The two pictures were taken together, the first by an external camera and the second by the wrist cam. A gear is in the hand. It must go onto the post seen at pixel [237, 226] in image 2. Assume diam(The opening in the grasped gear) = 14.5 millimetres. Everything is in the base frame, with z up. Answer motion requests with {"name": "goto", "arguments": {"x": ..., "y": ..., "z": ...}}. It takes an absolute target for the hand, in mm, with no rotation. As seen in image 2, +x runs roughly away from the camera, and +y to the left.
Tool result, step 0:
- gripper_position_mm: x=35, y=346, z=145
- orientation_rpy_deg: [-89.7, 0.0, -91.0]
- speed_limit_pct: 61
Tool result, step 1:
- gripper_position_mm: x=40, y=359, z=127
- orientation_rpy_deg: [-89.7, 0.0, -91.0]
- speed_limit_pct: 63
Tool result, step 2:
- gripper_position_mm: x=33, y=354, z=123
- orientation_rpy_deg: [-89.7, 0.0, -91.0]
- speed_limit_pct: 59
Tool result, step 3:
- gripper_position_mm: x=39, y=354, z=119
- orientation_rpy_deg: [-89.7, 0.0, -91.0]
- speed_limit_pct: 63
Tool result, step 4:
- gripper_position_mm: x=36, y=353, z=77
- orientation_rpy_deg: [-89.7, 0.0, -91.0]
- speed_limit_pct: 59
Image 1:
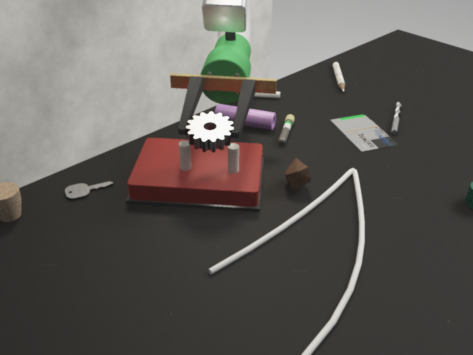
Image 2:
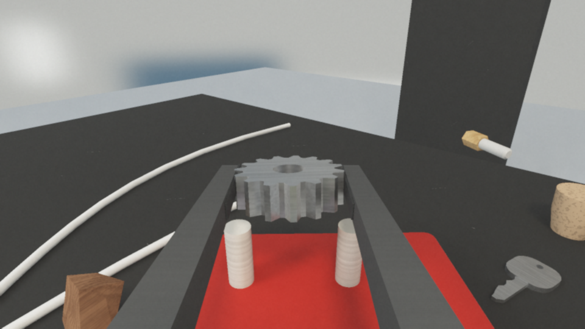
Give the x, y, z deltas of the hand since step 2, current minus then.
x=3, y=-1, z=-46
